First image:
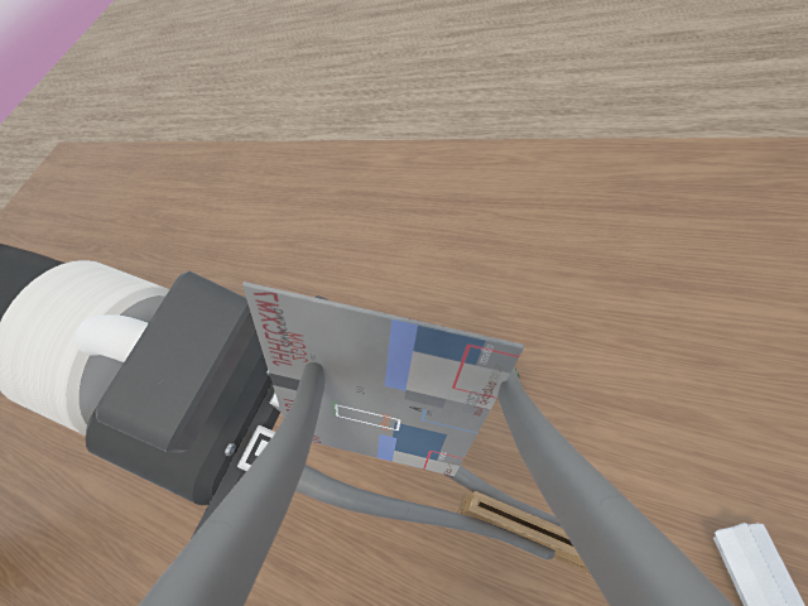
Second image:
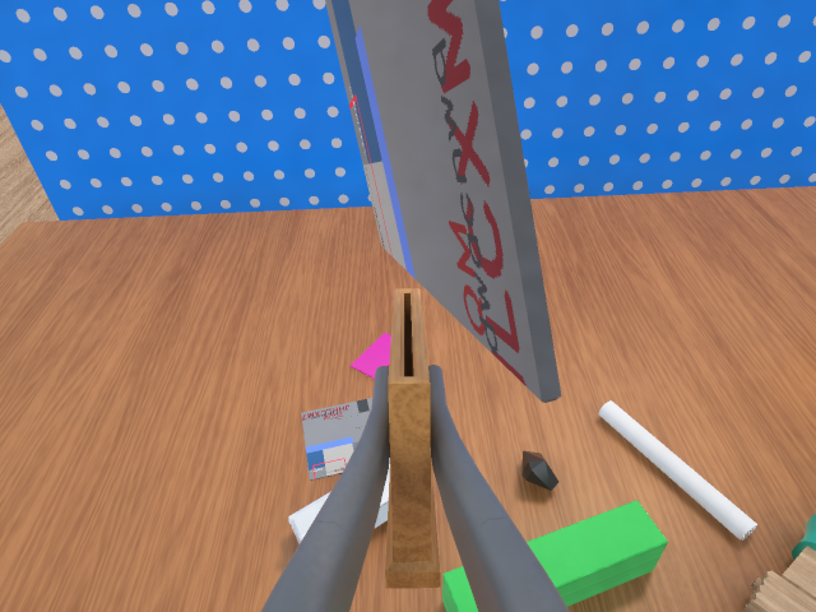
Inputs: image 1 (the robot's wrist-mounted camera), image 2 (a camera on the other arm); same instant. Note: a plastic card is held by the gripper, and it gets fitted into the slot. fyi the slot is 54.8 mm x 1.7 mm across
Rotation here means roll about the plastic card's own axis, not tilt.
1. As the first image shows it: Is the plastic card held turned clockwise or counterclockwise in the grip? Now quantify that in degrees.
clockwise, 15°
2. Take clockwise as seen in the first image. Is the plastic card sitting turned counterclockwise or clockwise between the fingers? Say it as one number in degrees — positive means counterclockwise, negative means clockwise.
-15
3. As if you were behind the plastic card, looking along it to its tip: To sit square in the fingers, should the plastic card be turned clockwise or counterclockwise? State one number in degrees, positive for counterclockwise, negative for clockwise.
15
